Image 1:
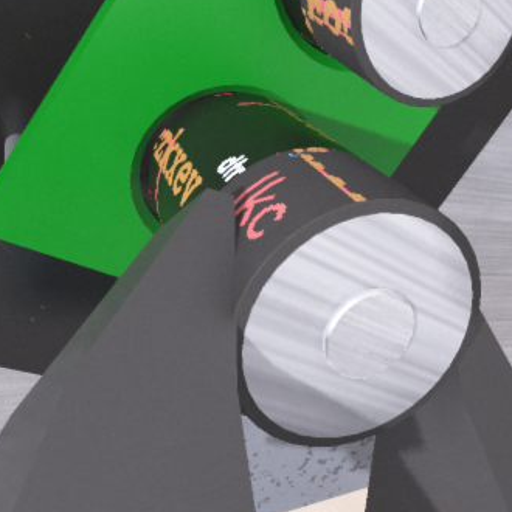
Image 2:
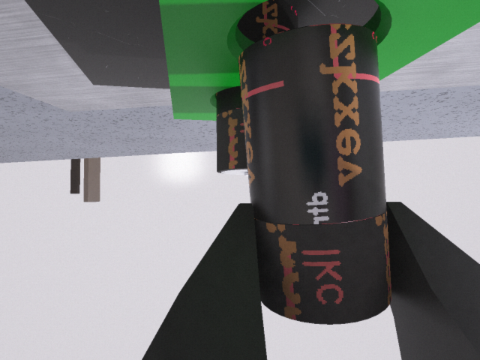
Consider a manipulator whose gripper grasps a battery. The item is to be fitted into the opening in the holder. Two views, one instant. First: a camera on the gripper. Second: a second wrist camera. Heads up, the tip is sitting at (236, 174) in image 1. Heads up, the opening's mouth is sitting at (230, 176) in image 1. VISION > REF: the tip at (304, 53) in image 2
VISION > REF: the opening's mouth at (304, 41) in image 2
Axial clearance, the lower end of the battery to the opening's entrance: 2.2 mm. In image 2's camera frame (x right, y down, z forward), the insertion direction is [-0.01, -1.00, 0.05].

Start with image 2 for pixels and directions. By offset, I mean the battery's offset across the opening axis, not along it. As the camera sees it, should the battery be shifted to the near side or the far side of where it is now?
the near side

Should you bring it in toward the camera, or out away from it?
In toward the camera

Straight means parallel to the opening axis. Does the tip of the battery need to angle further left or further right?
Further right

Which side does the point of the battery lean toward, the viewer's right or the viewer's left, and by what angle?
The viewer's left, 3°

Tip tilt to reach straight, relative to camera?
7° away from the camera.

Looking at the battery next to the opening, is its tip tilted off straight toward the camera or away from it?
Its tip is tilted off toward the camera.

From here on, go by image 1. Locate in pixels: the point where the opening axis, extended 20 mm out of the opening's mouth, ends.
(261, 223)

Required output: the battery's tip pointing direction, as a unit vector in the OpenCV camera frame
[-0.45, -0.34, 0.82]

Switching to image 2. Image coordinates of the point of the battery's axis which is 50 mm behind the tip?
(318, 249)

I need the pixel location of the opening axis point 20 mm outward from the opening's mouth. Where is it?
(306, 122)

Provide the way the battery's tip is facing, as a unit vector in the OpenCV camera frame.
[-0.09, -0.99, -0.06]

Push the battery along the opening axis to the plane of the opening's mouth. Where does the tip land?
(303, 44)

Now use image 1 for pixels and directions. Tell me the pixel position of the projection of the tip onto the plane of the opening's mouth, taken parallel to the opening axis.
(233, 170)
